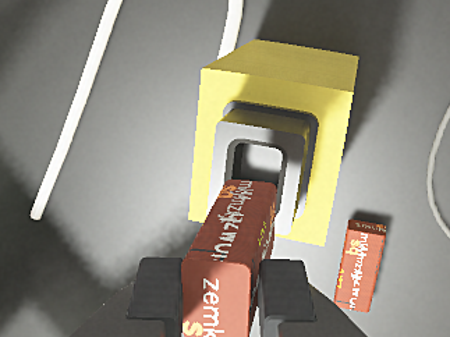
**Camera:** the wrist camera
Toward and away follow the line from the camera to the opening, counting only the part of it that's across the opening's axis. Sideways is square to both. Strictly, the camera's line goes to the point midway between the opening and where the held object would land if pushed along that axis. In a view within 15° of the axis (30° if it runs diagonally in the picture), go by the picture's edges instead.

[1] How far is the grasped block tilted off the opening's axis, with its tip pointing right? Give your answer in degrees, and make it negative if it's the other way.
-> -3
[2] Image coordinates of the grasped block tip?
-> (249, 215)
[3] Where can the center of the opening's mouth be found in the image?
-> (254, 179)
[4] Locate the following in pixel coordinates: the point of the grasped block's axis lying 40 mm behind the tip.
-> (216, 301)
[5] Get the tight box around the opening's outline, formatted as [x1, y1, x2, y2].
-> [227, 143, 282, 214]
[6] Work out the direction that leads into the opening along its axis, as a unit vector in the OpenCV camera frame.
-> [0.24, -0.51, 0.83]
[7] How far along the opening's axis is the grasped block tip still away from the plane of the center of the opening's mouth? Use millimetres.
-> 25.0 mm
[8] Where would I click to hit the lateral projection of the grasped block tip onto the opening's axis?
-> (235, 212)
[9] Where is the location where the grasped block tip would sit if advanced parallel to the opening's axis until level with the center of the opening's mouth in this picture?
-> (266, 181)
